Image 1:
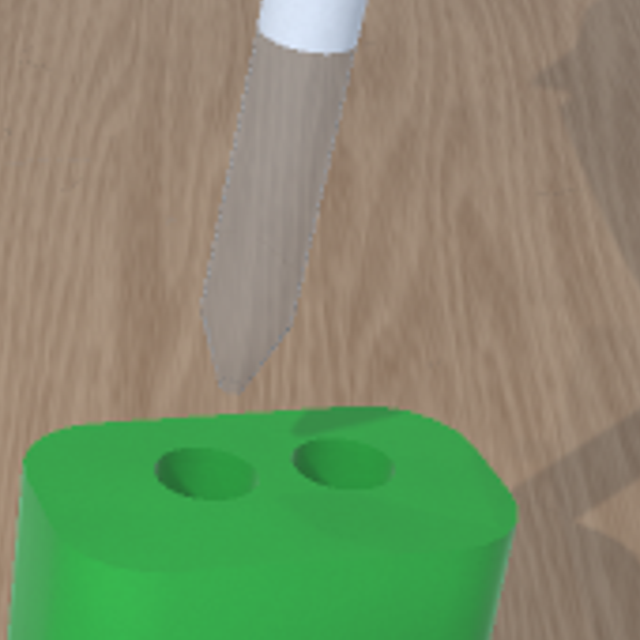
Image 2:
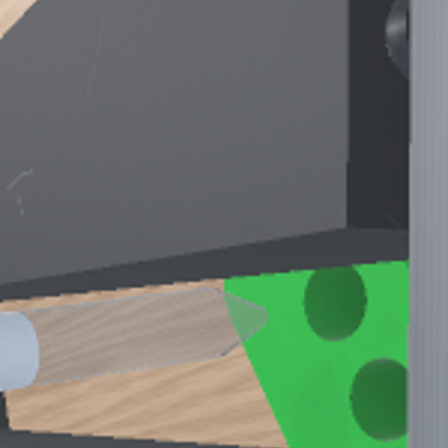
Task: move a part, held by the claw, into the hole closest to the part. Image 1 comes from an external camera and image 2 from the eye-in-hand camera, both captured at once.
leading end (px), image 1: (230, 388)
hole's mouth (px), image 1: (206, 473)
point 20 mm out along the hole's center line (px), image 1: (227, 319)
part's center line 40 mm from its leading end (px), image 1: (303, 54)
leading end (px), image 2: (262, 316)
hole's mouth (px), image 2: (334, 301)
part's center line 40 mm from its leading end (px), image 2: (32, 347)
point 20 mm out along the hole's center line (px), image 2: (229, 306)
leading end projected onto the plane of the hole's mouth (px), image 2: (326, 312)
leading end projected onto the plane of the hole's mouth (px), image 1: (217, 482)
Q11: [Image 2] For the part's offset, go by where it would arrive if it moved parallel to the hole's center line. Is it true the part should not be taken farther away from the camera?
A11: Yes
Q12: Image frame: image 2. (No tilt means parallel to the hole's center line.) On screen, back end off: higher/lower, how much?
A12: Lower, 4°
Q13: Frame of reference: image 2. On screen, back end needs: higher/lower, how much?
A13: Higher, 4°
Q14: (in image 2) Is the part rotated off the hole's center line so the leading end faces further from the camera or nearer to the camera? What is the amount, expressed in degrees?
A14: 0 deg
